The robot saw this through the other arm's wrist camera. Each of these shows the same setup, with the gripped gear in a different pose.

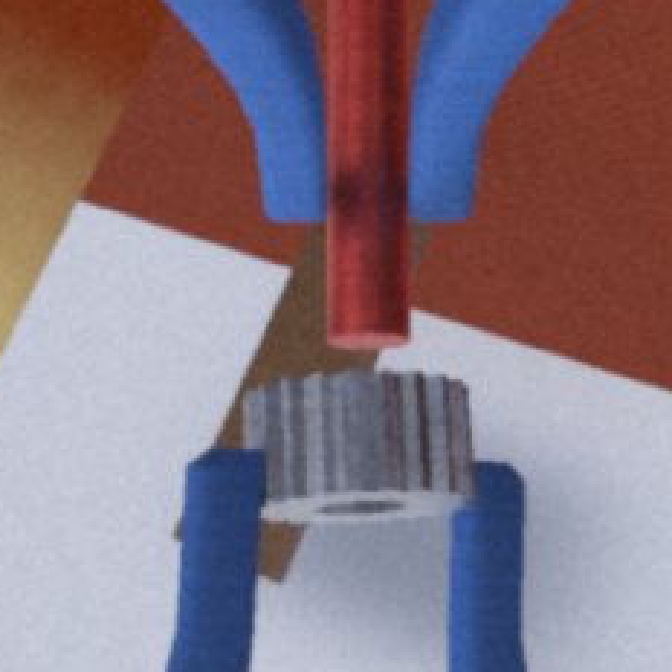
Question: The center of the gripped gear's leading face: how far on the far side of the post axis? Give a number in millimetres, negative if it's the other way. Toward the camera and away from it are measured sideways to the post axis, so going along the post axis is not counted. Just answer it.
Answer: 1.2
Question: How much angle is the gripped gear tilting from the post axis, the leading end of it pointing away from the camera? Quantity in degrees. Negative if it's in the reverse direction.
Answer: 3
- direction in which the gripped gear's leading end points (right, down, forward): [-0.06, -0.94, 0.33]

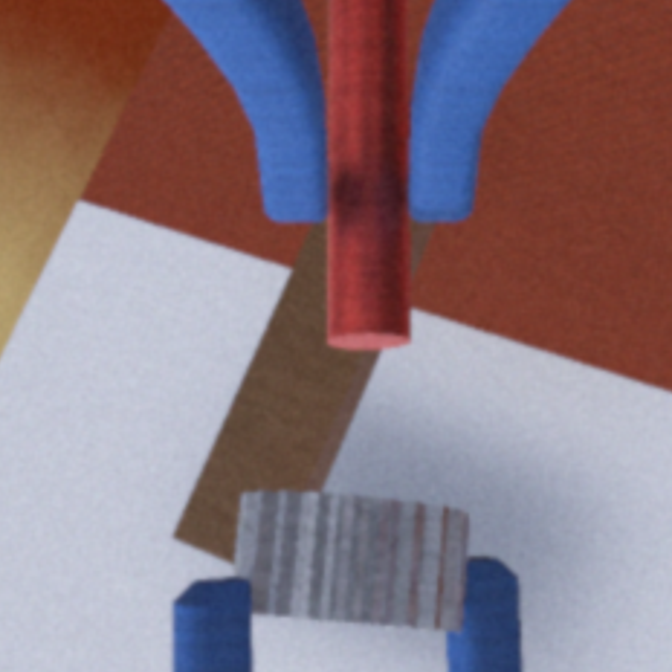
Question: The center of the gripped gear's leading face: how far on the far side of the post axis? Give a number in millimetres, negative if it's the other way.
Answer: 1.3
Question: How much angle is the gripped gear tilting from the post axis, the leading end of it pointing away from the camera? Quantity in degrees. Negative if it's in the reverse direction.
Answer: 0
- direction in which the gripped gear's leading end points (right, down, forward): [0.08, -0.96, 0.27]
